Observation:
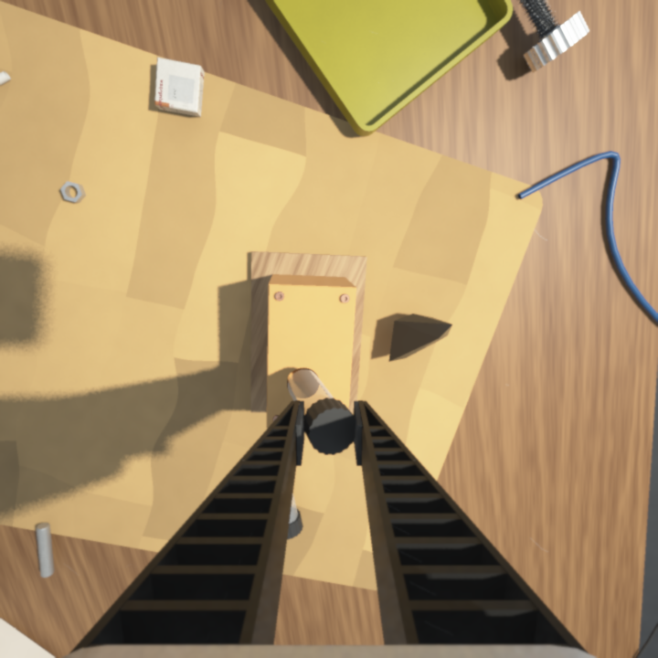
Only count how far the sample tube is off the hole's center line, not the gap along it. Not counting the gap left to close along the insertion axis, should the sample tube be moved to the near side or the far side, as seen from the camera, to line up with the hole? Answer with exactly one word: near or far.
far
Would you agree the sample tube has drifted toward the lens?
Yes
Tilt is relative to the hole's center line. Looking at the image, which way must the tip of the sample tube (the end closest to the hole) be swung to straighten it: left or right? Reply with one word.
right
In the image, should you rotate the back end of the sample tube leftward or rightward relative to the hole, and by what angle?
Leftward, 12°
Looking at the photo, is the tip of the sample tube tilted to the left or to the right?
To the left.
